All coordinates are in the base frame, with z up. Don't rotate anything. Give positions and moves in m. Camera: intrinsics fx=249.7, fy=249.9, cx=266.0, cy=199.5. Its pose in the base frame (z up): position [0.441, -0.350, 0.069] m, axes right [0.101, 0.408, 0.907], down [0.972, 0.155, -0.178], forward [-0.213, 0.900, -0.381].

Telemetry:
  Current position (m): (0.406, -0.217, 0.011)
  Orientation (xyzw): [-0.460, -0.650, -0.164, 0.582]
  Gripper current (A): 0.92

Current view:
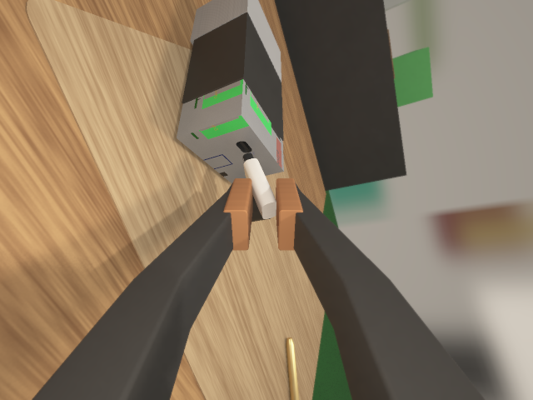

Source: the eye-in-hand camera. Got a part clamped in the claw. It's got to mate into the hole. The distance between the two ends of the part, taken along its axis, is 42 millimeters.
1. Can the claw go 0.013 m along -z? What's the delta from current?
(0.000, 0.000, -0.013)
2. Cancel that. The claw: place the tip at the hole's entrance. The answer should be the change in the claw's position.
(-0.007, -0.003, 0.000)
